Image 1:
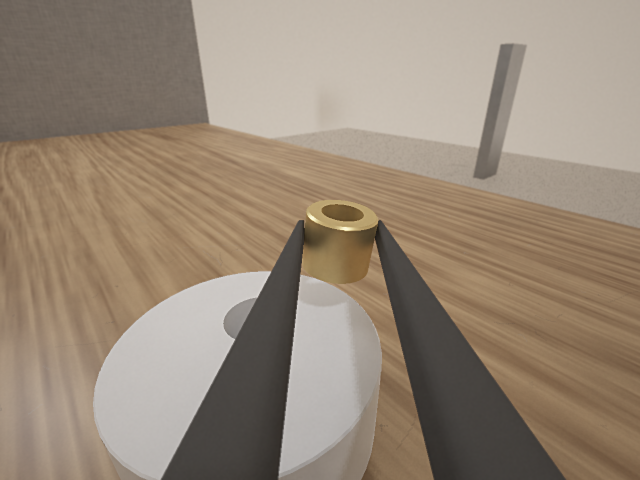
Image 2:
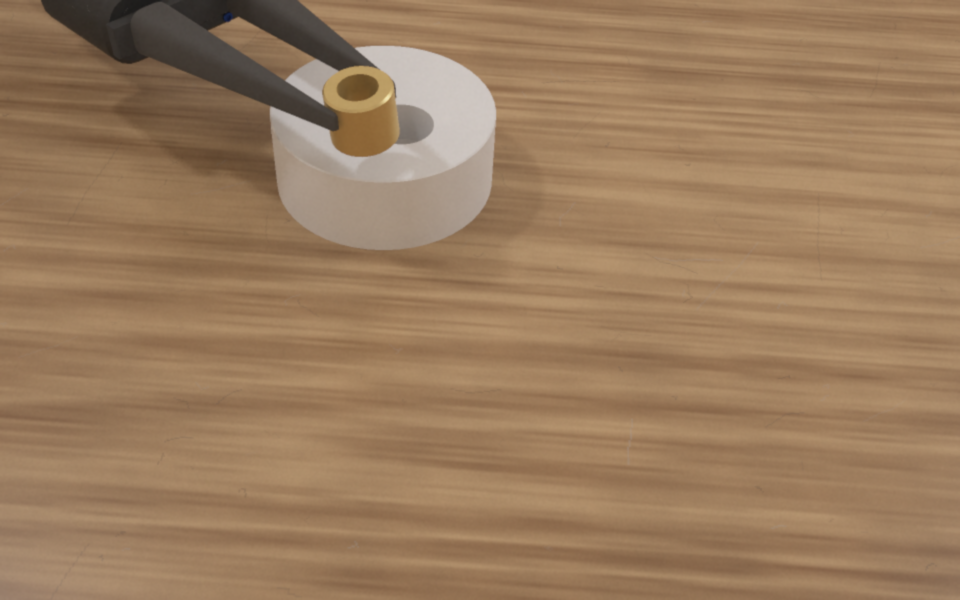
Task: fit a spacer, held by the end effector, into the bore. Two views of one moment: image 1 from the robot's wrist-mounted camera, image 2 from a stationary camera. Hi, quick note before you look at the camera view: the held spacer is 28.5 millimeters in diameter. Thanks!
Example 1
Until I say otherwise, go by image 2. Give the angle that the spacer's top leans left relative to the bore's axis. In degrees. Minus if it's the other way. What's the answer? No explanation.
5
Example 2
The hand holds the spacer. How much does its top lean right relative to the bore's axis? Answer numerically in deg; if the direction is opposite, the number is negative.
-5
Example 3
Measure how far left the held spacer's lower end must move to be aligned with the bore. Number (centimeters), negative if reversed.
-1.6
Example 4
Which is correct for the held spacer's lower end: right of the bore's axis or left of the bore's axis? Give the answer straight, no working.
left
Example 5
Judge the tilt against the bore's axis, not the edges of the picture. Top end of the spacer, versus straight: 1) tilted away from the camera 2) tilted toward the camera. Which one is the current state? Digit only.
2
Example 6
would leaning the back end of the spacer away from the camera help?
yes
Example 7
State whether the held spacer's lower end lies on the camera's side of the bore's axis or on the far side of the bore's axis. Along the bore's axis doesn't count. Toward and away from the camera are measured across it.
camera's side
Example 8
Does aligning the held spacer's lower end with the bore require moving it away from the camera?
yes
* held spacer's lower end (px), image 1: (334, 264)
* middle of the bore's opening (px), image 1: (258, 317)
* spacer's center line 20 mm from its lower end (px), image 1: (341, 221)
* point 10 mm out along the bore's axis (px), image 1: (256, 298)
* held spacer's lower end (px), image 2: (365, 133)
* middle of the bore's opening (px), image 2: (401, 124)
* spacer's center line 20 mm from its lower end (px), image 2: (358, 95)
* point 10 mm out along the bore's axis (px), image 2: (401, 105)
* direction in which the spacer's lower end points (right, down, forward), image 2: [0.05, 0.64, 0.77]
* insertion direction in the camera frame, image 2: [-0.04, 0.69, 0.72]
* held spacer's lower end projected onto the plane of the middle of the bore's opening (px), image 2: (366, 168)
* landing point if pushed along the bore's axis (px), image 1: (334, 299)
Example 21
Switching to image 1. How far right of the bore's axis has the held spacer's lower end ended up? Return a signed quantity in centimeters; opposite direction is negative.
3.3
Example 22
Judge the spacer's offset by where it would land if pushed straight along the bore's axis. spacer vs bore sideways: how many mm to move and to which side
33 mm, left
